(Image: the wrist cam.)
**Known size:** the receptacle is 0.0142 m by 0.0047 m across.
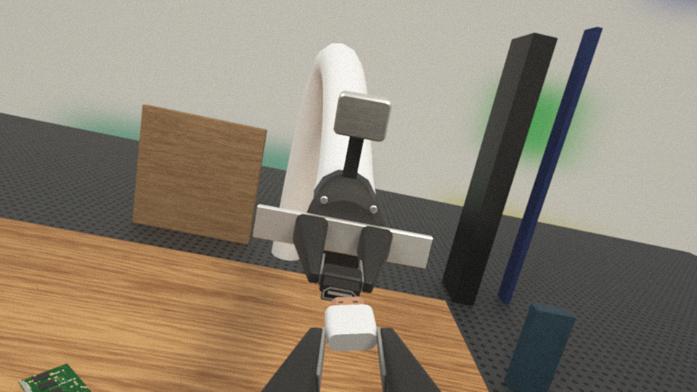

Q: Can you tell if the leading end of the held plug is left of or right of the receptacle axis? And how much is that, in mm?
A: 3.4 mm right

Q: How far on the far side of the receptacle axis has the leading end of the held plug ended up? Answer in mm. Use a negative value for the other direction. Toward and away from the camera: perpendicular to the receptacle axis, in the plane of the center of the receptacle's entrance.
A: -1.9

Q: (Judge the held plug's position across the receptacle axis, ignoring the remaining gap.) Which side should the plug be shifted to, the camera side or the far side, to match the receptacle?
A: The far side, 1.9 mm.

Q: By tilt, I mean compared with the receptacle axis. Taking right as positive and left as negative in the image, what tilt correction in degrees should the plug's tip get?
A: 6°

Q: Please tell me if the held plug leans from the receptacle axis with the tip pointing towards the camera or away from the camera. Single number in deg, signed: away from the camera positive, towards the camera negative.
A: -5

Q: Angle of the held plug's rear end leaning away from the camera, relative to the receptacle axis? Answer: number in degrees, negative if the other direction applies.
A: 5

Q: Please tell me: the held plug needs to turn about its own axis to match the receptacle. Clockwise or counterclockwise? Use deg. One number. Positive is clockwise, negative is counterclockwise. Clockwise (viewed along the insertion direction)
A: 11

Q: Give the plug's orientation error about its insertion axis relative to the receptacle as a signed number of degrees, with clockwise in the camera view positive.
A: -11°

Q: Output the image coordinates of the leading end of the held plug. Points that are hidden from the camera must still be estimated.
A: [347, 301]

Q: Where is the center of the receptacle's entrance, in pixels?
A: [339, 295]

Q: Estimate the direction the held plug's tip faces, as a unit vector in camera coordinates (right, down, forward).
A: [-0.07, -0.28, 0.96]

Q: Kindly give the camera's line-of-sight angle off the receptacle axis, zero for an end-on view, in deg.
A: 25

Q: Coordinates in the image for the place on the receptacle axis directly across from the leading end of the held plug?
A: [338, 305]

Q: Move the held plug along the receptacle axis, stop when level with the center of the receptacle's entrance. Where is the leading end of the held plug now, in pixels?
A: [347, 291]

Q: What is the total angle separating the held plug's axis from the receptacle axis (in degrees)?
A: 8
